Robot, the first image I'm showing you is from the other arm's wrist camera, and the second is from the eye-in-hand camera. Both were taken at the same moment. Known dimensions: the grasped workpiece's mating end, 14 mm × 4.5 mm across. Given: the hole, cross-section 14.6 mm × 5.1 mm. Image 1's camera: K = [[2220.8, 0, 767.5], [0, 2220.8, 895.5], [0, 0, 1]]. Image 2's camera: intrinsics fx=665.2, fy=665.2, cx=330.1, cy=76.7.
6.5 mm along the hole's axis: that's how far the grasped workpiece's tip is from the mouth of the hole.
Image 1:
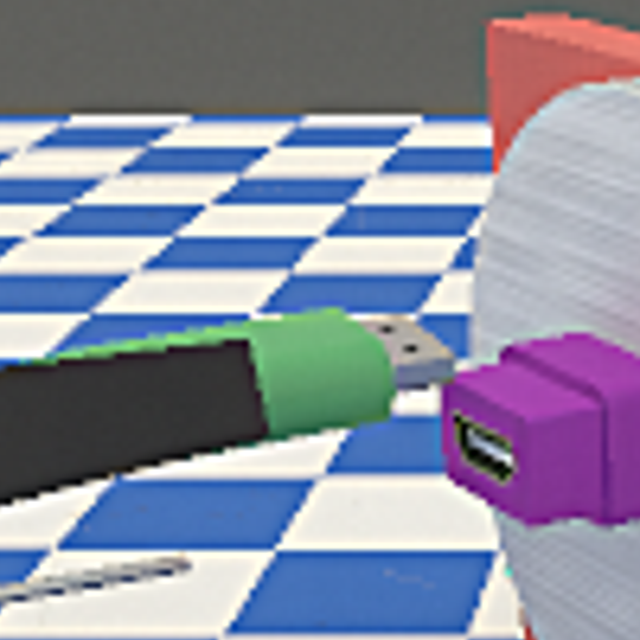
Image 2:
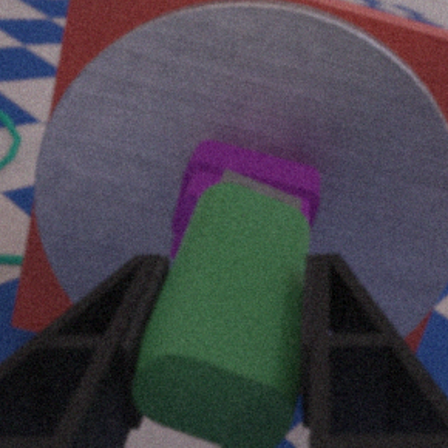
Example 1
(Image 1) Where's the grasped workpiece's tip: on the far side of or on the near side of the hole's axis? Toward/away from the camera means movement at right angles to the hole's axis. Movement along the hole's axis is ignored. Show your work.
Image 1: tip at (431, 351), hole at (483, 449)
Image 2: tip at (258, 194), hole at (238, 241)
Let g be the gap along the axis, d the offset away from image 1's camera, and s the offset downward in image 1
s ≈ -12.6 mm
In image 1 it looks 3.5 mm out along the axis: 0.91 g + 0.42 d + 0.01 s = 3.5
In image 2 it looks 1.5 mm across the axis (right is positive): -0.96 d + 0.29 s = 1.5
Solving: g = 6.5 mm, d = -5.4 mm
Final answer: near side
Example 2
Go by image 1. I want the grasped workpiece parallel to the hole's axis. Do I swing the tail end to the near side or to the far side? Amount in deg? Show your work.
If it were straight, the grasped workpiece would be seen about 66° from end-on
It's seen about 66° from end-on
Its tail end leans 66 - 66 = 0°
Final answer: 0 deg
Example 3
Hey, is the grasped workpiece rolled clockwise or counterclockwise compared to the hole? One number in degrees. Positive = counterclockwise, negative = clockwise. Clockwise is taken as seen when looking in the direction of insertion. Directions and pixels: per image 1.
-8
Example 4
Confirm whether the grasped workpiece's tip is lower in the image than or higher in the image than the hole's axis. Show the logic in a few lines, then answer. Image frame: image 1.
Tip at (431, 351), hole at (483, 449)
Gap along the axis ≈ 6.5 mm
Pushed straight in, it lands at (480, 342)
Its miss has a component of 105.9 px toward the top of the picture
Scale that way ≈ 8.4 px/mm
Offset = 105.9 / 8.4 = 12.6 mm
Final answer: higher
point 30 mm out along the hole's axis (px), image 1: (257, 496)
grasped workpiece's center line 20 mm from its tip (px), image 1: (275, 379)
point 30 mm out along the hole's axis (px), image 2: (211, 350)
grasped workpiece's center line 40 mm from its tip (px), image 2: (224, 354)
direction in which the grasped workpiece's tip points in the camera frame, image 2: [-0.01, -0.29, 0.96]
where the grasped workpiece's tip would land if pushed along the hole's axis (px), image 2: (262, 178)
